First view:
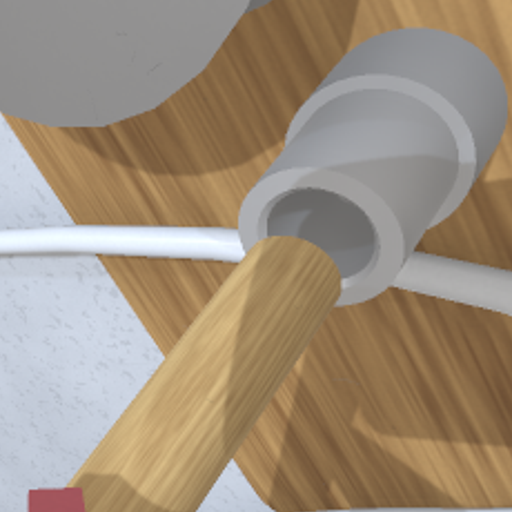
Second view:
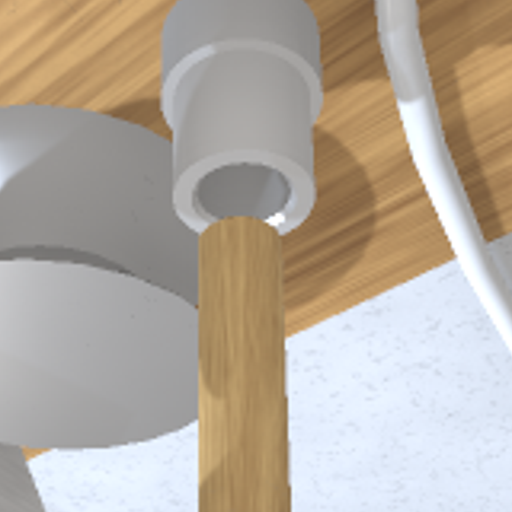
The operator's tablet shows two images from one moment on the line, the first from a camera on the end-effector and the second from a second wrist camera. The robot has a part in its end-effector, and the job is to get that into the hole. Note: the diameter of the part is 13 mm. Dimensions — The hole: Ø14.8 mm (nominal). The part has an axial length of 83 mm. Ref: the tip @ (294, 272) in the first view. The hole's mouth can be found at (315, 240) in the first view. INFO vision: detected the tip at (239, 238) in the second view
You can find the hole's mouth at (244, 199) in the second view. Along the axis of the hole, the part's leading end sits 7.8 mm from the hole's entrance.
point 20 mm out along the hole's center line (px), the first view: (246, 335)
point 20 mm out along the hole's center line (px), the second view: (246, 306)
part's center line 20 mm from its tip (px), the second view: (242, 349)
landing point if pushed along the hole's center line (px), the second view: (238, 197)
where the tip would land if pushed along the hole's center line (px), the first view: (320, 237)
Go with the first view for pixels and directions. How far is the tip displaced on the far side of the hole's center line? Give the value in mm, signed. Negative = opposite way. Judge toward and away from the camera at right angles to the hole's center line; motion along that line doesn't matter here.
-0.9
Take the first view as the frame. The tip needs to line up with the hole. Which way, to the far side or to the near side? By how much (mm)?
0.9 mm to the far side
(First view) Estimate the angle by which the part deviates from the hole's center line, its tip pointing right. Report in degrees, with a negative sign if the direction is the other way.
0
